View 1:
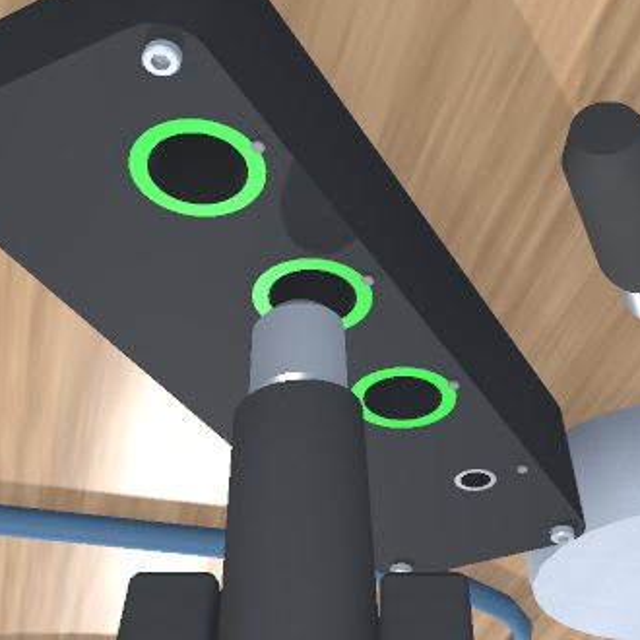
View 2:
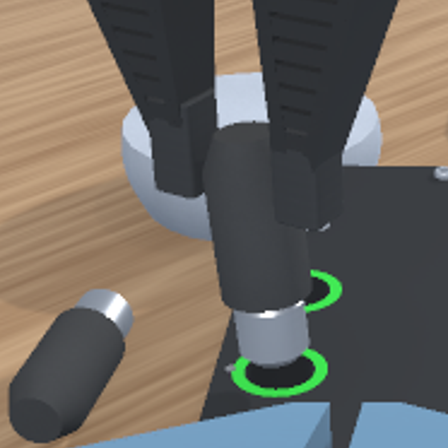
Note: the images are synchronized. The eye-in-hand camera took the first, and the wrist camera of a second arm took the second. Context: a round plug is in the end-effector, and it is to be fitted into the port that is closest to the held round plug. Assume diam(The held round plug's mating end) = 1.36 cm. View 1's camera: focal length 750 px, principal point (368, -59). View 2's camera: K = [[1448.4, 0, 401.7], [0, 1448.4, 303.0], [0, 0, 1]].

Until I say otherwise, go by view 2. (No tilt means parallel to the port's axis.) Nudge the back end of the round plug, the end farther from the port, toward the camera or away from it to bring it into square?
Toward the camera
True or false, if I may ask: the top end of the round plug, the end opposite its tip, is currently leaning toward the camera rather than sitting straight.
False
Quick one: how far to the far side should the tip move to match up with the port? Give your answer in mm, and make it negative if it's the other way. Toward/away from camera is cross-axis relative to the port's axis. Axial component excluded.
+3
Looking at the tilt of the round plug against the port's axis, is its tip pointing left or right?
Right
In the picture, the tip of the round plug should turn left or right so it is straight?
left
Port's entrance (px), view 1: (312, 297)
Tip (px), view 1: (298, 319)
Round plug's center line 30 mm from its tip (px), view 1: (299, 560)
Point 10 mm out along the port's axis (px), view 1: (308, 359)
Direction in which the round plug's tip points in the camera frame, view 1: [-0.08, -0.50, 0.86]
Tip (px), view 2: (275, 355)
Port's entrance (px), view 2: (279, 370)
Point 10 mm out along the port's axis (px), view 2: (277, 327)
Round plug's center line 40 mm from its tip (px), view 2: (248, 164)
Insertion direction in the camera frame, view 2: [0.01, 0.87, 0.50]
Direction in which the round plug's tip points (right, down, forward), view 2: [0.08, 0.89, 0.46]
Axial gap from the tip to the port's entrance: 6 mm
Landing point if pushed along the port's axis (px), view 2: (277, 379)
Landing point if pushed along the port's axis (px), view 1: (301, 285)
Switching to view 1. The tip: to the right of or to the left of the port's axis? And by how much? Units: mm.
Left, 2 mm
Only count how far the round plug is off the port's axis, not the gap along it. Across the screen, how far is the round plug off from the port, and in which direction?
2 mm to the left
